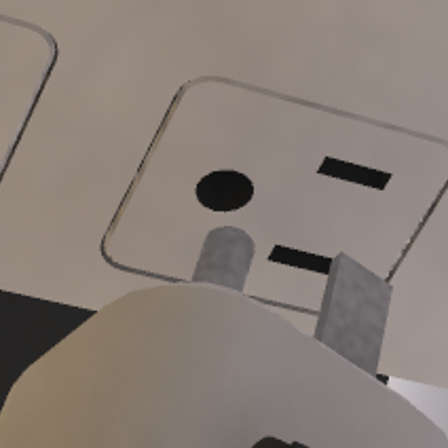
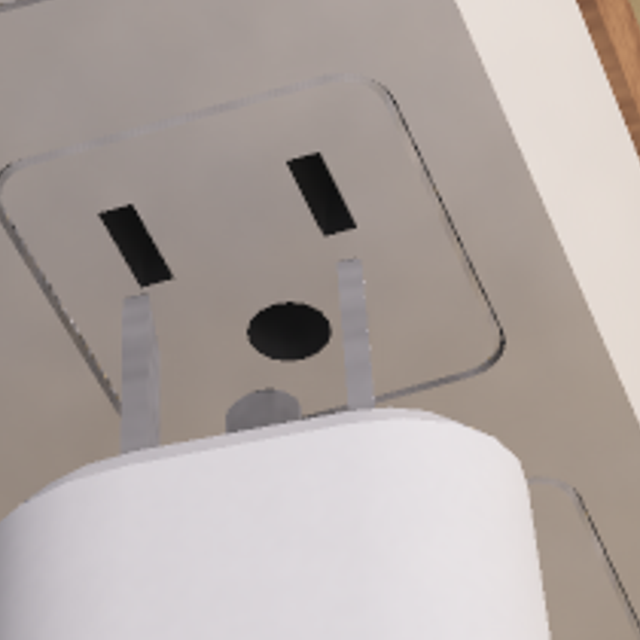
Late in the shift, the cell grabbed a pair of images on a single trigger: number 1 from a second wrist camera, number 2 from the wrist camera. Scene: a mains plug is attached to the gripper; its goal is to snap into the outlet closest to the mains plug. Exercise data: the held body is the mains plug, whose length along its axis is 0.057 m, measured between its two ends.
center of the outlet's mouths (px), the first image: [281, 205]
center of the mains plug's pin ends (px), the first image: [279, 272]
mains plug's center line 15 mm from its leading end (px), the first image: [240, 415]
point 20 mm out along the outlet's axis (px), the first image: [274, 381]
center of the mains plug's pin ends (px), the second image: [255, 353]
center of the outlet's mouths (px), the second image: [257, 273]
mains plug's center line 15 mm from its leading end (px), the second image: [264, 575]
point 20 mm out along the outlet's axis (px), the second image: [218, 532]
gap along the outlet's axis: 7.4 mm
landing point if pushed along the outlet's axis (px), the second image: [268, 265]
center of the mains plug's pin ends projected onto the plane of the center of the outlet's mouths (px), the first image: [281, 212]
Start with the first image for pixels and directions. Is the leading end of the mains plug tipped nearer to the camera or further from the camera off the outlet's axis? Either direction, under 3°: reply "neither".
neither
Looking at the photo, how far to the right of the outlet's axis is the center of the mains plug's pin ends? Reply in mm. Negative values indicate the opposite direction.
0.1
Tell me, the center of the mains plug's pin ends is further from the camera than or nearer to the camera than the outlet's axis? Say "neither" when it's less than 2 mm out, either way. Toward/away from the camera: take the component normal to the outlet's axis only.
neither
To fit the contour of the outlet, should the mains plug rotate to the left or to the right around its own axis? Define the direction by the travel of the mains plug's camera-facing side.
left
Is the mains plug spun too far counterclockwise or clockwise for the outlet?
Clockwise
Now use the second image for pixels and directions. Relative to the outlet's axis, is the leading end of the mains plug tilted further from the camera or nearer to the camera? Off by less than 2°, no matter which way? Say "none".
nearer
